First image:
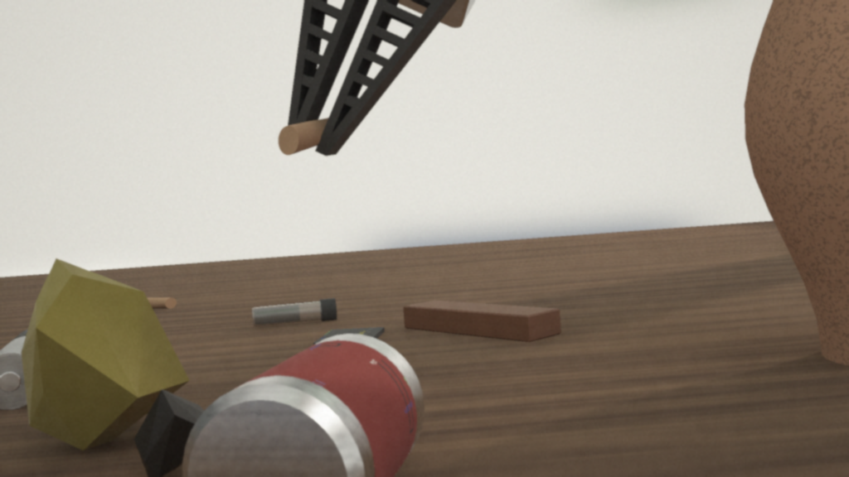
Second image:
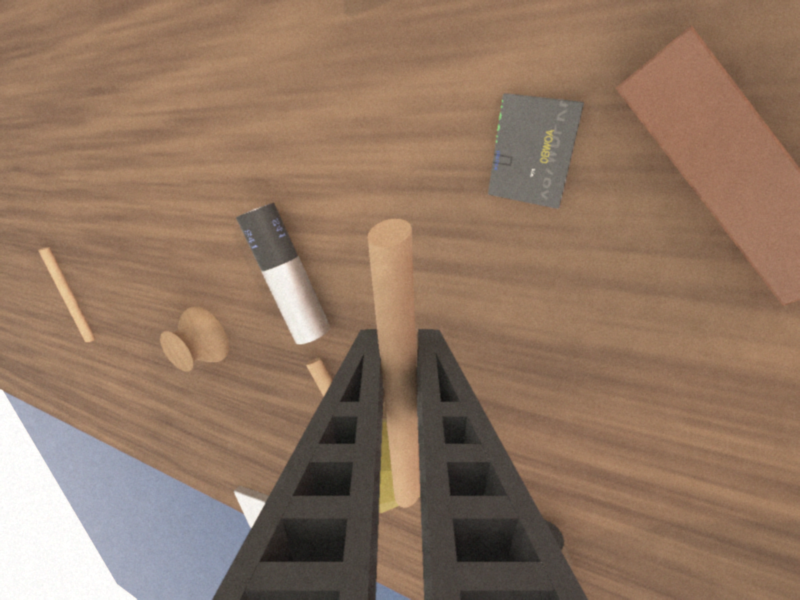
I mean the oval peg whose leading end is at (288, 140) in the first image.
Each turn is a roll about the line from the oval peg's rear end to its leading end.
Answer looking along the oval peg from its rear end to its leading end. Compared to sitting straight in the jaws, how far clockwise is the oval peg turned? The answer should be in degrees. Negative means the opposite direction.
18
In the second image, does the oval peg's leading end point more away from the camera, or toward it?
Away
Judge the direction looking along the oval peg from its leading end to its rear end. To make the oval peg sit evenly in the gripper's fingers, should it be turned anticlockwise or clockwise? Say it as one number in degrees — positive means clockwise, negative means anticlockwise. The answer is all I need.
18
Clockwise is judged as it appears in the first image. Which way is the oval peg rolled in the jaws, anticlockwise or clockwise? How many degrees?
Anticlockwise, 18°
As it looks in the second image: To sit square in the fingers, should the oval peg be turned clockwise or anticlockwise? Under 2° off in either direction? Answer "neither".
Anticlockwise
